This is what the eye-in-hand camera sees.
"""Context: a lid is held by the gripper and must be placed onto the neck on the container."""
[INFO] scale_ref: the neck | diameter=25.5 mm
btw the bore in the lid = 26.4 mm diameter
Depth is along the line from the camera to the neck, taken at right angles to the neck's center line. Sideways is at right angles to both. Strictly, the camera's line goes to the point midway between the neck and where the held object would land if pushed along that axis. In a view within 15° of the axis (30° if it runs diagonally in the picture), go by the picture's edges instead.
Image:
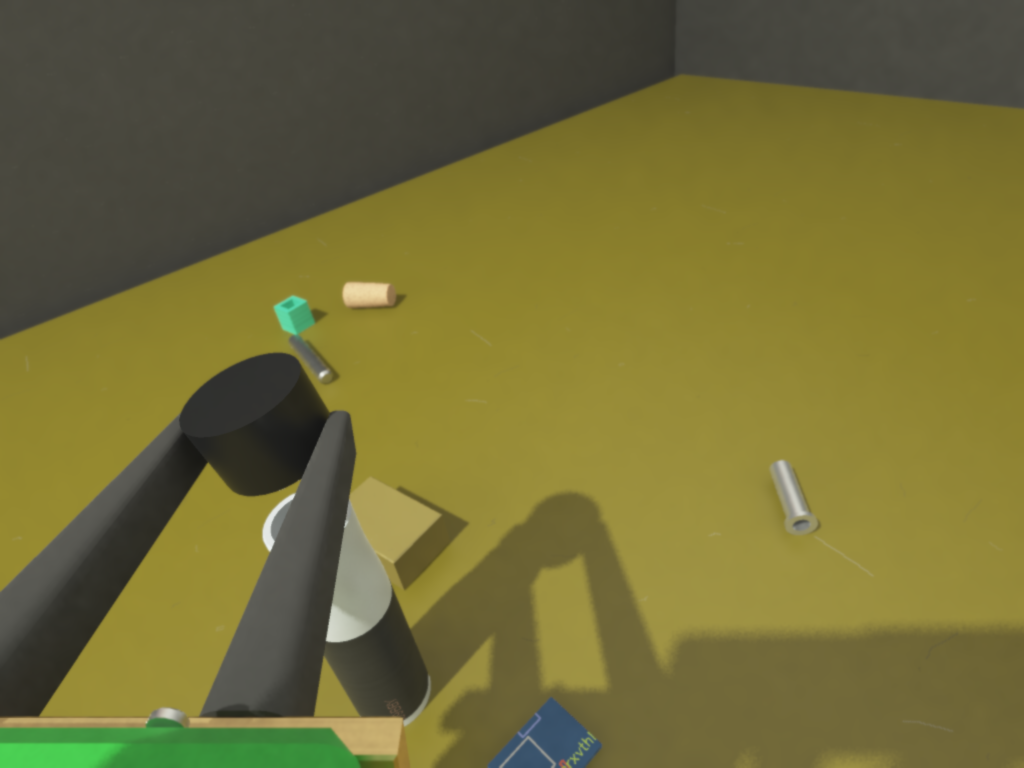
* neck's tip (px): (306, 518)
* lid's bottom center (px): (282, 451)
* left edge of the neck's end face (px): (265, 539)
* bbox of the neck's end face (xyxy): [264, 486, 348, 553]
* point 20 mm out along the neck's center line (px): (282, 469)
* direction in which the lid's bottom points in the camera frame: [0.27, 0.75, 0.60]
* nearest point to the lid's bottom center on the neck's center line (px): (270, 445)
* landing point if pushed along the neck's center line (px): (318, 524)
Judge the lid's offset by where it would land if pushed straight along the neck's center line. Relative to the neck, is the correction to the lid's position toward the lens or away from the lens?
Away from the lens
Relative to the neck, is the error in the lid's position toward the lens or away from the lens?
Toward the lens
